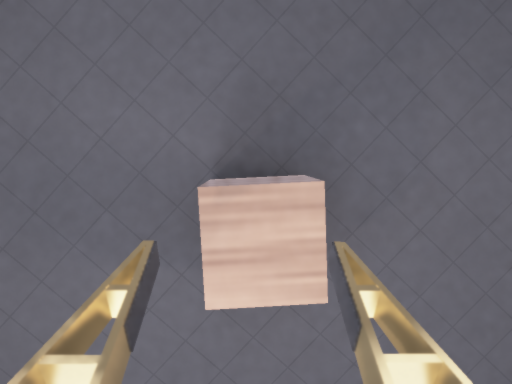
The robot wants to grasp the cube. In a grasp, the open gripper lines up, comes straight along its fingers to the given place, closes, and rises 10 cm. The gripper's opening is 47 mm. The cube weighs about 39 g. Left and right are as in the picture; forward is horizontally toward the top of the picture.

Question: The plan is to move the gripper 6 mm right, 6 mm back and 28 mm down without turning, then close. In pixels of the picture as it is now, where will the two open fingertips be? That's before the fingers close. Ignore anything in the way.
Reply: [194, 248] and [326, 249]

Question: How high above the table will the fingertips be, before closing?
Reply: 28 mm

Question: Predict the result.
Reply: It's held firmly, and lifts cleanly.

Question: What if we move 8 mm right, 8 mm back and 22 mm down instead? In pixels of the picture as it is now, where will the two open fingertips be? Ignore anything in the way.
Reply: [198, 257] and [336, 258]
